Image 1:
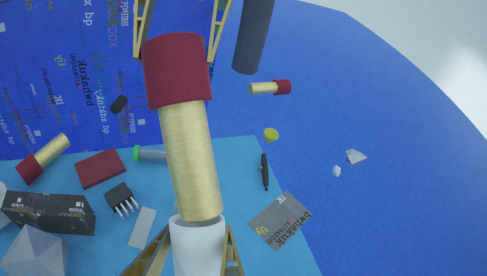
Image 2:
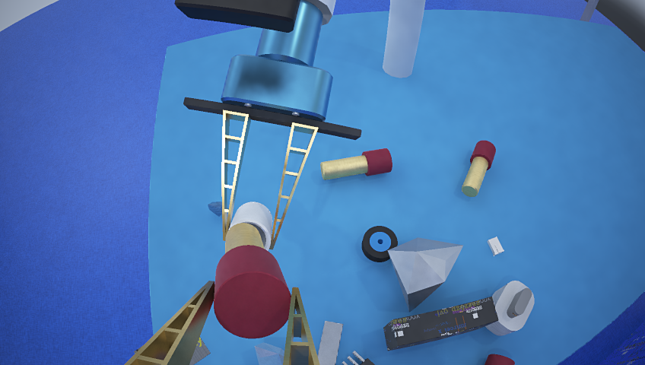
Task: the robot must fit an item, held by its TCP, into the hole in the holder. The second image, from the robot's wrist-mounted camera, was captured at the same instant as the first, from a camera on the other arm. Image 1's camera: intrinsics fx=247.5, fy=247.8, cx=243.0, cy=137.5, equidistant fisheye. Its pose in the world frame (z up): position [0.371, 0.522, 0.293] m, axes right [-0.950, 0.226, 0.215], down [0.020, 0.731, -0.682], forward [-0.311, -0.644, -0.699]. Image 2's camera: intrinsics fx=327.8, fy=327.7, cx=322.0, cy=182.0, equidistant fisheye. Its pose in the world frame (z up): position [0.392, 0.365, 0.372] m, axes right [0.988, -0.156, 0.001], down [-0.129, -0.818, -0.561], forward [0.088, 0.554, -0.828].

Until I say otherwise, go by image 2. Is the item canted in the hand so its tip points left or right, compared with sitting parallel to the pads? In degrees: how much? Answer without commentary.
14 deg left

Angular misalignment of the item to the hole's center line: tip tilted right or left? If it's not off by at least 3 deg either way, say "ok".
Left

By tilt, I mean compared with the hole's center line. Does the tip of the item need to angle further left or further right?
Further right

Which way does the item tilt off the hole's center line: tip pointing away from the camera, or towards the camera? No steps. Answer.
Away

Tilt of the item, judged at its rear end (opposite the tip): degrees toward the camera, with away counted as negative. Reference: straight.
7°

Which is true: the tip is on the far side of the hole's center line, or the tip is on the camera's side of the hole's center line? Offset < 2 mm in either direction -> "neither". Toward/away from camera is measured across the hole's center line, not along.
neither

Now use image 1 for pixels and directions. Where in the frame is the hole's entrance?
(196, 218)

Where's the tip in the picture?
(202, 214)

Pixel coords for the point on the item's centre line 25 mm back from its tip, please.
(192, 171)

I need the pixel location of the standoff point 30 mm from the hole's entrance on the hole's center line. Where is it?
(194, 166)

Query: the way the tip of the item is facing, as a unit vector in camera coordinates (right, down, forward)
[0.16, 0.98, 0.10]

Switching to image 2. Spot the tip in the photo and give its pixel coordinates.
(243, 239)

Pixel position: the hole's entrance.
(248, 240)

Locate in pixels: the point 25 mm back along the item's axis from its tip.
(244, 251)

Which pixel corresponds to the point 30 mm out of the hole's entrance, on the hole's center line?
(243, 259)

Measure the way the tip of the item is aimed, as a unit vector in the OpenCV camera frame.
[-0.27, -0.15, 0.95]

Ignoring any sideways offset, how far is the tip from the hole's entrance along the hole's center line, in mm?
3 mm

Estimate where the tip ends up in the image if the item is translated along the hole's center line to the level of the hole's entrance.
(243, 237)

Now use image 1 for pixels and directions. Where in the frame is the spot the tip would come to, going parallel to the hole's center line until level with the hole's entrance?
(202, 219)

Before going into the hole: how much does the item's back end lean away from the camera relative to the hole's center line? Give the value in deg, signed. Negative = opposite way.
-4

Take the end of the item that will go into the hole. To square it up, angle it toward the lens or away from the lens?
Toward the lens

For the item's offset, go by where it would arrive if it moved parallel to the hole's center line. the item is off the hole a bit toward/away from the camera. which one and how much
toward, 2 mm

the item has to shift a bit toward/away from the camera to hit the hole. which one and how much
away, 2 mm
